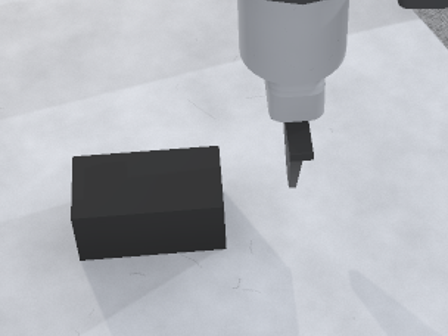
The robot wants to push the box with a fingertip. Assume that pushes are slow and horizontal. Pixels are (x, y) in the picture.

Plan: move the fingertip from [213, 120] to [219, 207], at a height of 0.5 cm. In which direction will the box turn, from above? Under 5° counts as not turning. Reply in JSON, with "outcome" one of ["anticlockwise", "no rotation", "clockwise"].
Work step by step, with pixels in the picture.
In the picture, it goes mostly down.
The center of mass is at [149, 202]. Projected to the push's height, it's at [151, 218].
The push's line passes right of the center of mass.
Pushing down, right of the center of mass, turns it clockwise.
Answer: {"outcome": "clockwise"}
